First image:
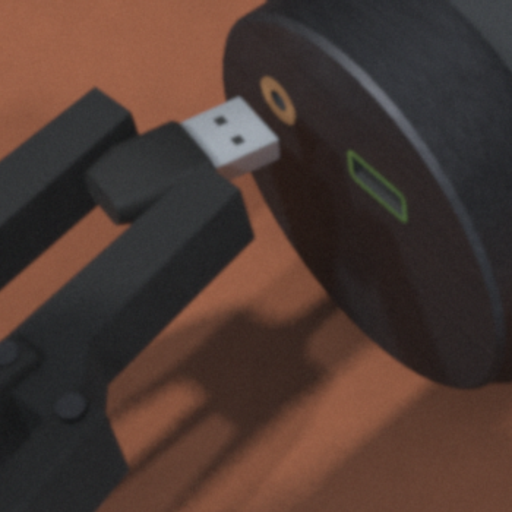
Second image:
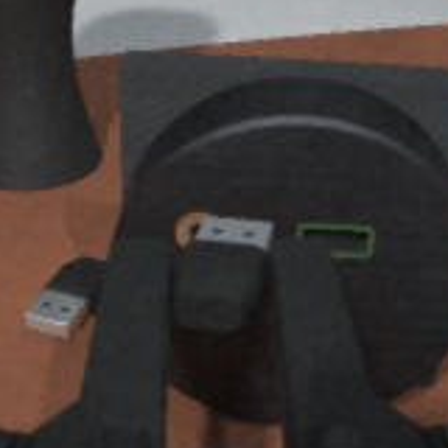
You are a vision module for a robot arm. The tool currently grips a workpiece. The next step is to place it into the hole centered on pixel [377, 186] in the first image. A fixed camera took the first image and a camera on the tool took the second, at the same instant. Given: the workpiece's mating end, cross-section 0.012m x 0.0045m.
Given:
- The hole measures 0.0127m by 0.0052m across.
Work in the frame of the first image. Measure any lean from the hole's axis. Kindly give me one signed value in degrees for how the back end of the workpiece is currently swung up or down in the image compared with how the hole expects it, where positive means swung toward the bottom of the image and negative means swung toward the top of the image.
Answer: -8.3°
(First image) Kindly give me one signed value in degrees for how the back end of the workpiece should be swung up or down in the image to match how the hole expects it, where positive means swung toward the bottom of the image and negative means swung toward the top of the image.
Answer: +8.3°
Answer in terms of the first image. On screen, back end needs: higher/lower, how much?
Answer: Lower, 8.3°
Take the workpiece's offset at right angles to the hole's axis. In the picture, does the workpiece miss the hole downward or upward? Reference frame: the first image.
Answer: It misses upward in the picture.
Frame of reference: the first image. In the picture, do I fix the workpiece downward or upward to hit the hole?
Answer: Fix it downward in the picture.
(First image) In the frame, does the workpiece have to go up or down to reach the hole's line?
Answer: It has to go down in the frame.
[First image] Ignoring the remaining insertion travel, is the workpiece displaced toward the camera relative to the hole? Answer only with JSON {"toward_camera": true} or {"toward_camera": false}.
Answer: {"toward_camera": false}
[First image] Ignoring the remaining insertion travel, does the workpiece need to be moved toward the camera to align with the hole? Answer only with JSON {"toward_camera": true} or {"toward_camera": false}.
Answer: {"toward_camera": true}
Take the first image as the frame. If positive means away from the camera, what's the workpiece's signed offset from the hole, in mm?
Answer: +5.5 mm
